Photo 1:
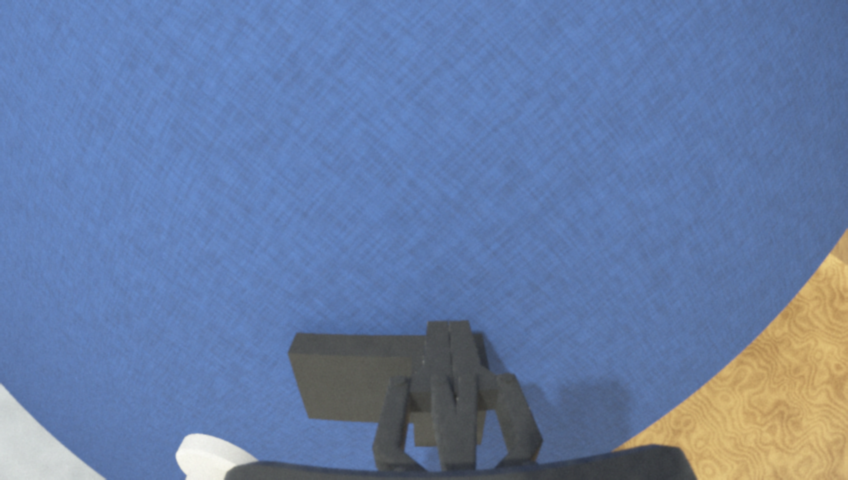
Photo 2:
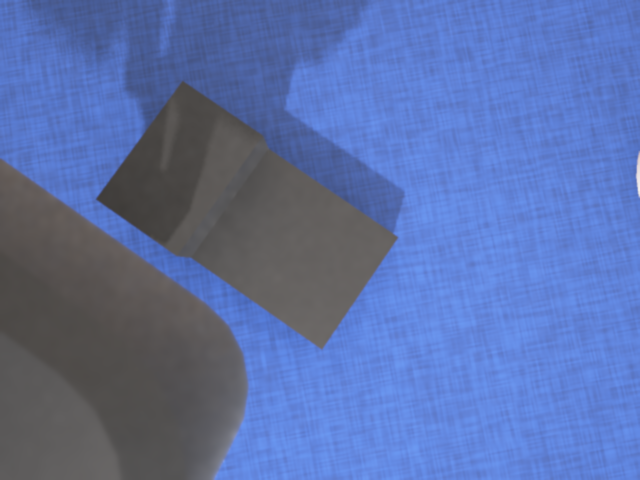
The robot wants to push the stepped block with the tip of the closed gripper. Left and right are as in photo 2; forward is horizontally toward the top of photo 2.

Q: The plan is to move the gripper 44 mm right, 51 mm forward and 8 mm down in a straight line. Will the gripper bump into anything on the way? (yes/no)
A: yes
